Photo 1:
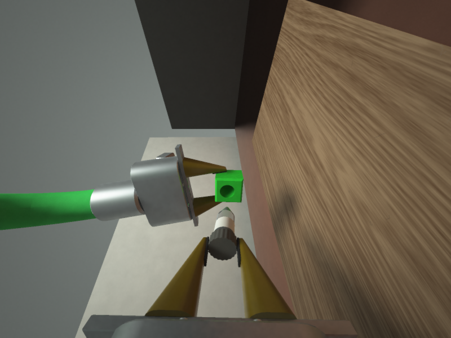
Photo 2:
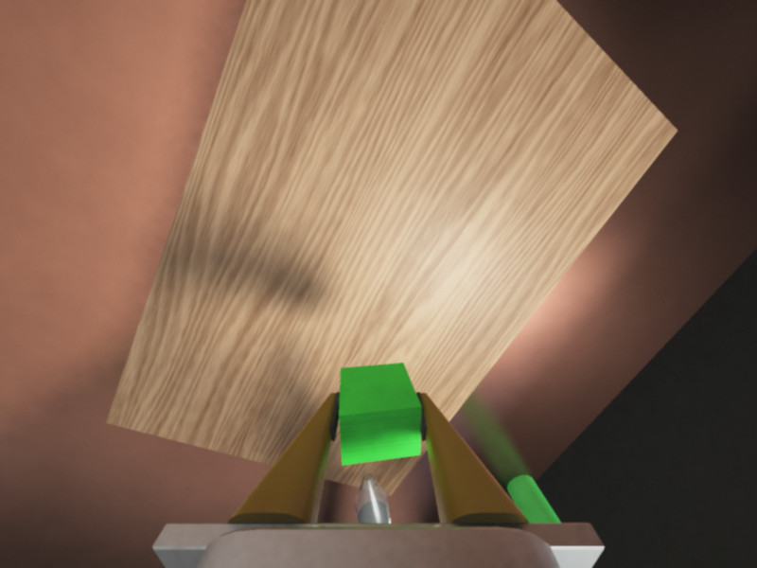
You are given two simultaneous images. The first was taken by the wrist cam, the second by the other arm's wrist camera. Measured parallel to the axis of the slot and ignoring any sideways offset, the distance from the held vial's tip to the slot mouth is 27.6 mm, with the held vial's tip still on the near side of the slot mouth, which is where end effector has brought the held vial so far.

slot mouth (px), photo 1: [227, 191]
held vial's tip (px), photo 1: [226, 208]
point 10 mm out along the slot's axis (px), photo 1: [227, 195]
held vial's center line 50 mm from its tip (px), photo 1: [223, 240]
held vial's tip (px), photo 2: [367, 476]
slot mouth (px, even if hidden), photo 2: [377, 435]
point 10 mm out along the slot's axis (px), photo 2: [378, 450]
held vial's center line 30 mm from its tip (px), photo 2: [373, 518]
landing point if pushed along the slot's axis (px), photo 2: [365, 437]
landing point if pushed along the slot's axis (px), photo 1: [226, 195]

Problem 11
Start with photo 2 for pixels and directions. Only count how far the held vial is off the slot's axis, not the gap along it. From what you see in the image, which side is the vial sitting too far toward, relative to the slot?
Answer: The left

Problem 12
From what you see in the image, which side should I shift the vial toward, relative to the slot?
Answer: The right

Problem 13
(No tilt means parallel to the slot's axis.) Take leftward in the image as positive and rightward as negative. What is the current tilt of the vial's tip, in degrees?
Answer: 5°

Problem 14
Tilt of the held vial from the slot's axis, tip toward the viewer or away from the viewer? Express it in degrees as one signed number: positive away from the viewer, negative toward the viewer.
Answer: 4

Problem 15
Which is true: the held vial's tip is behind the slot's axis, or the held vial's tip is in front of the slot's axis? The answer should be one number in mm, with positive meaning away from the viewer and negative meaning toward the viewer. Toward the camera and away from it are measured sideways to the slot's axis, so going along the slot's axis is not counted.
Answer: -0.9
